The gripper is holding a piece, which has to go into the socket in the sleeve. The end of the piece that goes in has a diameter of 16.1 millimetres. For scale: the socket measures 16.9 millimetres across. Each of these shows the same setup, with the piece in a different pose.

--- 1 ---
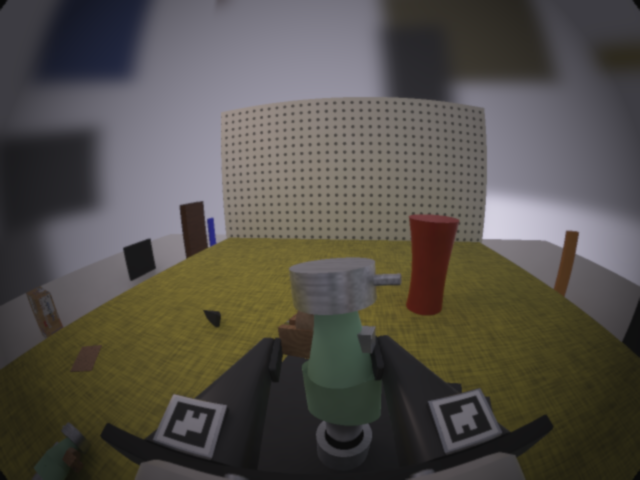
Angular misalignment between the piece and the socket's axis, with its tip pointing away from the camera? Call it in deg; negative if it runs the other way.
-10

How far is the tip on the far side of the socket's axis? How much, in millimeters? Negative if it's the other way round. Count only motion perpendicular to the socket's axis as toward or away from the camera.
0.3

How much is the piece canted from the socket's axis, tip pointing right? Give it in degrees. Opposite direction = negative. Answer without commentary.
6

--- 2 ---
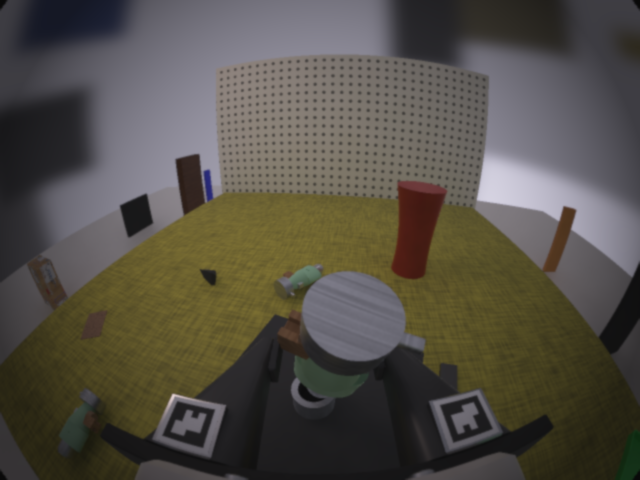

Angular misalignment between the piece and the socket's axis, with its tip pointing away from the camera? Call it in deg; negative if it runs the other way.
16

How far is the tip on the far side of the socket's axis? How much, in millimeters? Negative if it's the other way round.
-1.9

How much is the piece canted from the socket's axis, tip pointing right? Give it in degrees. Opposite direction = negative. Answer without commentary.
-6

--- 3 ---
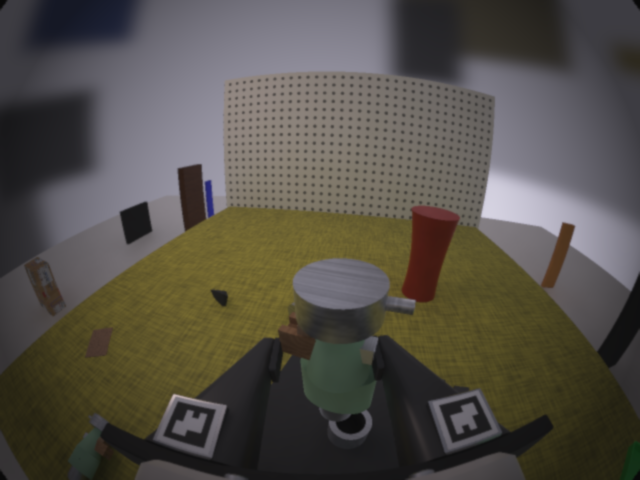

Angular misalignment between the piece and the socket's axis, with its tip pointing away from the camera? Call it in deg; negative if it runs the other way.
0

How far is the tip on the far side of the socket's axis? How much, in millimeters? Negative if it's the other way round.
-7.3

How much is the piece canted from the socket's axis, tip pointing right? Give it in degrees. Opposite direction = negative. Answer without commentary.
3

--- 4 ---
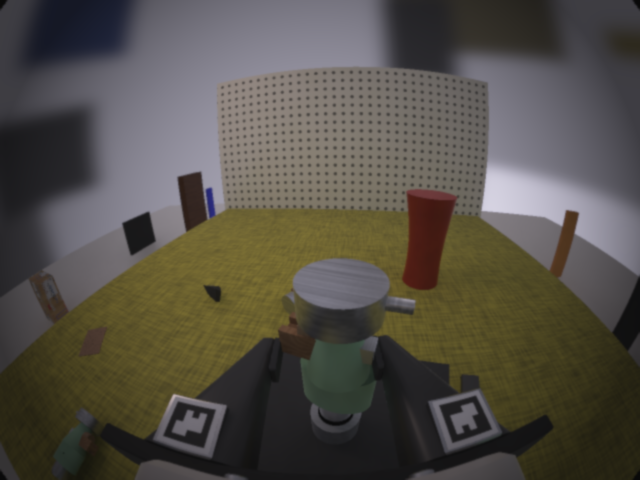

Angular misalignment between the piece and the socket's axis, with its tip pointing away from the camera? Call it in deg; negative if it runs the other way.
0

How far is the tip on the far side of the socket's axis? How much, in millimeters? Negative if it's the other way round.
0.0

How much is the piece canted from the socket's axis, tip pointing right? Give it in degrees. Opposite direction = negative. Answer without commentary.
0

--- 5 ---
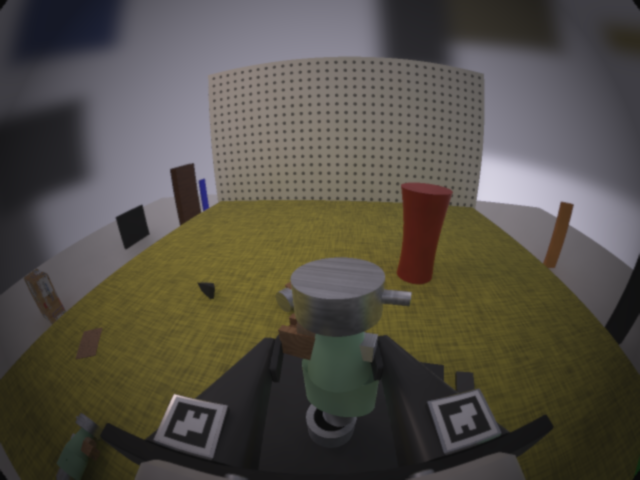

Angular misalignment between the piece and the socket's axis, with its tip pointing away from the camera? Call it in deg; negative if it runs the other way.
-7

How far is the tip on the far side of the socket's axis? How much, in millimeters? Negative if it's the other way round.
-1.5

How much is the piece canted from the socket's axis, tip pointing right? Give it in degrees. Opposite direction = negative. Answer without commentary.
3

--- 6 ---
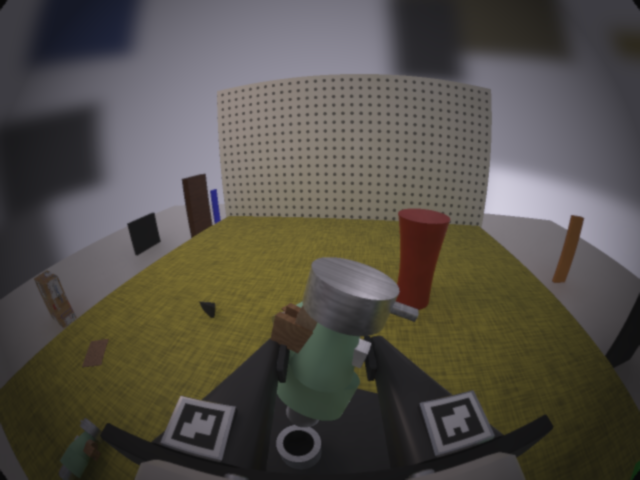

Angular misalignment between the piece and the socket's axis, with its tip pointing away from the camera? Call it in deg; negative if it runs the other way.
-3

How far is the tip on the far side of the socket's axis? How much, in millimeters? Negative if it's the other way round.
1.5

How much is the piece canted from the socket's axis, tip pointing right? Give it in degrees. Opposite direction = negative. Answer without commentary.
-17
